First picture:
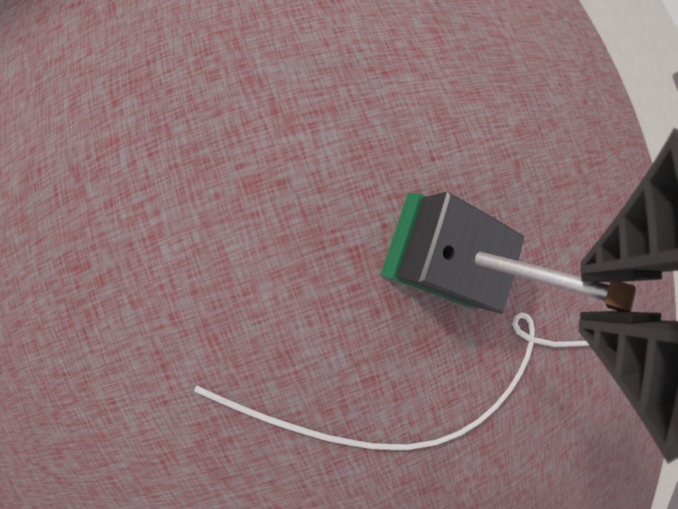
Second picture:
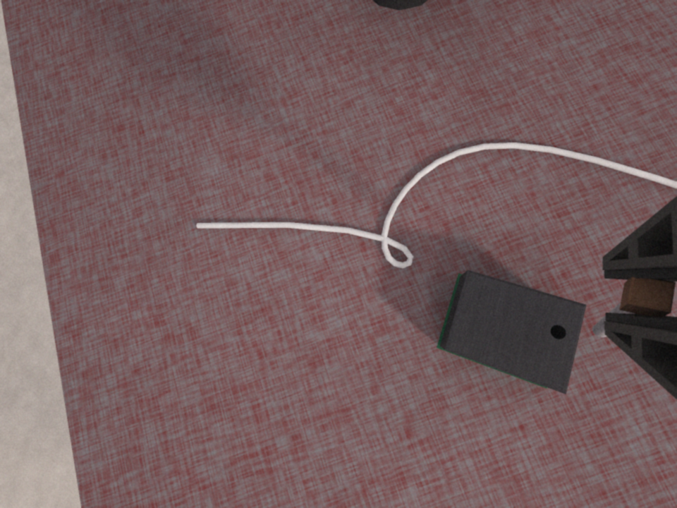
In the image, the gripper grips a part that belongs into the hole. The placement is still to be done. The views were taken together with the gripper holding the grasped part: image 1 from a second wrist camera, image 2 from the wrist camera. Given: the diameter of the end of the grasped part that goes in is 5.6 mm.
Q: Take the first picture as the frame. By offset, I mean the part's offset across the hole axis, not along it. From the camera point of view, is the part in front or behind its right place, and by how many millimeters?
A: In front, 4 mm

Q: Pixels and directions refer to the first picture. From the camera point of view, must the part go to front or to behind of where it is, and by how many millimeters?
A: To behind, 4 mm

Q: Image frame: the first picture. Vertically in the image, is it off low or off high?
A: Low

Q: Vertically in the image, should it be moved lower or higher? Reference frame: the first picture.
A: Higher

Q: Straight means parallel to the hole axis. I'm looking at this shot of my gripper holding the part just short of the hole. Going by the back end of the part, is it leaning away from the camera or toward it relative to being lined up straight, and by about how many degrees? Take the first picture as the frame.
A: Away from the camera, 18°

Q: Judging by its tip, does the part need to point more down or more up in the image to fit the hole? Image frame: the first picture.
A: down

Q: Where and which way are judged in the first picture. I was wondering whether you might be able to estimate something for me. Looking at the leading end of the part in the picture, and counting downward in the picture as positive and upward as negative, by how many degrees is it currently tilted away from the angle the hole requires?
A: -9°
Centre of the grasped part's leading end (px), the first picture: (478, 258)
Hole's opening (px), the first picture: (448, 252)
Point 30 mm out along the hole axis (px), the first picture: (488, 254)
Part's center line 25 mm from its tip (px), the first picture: (532, 272)
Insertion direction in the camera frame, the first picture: [-0.28, -0.04, 0.96]
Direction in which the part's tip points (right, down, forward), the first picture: [-0.55, -0.21, 0.81]
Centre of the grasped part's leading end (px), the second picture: (600, 330)
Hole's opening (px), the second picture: (558, 332)
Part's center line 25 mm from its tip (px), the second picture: (614, 320)
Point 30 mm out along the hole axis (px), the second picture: (592, 334)
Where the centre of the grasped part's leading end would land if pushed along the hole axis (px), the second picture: (566, 329)
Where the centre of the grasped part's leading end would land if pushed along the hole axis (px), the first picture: (441, 255)
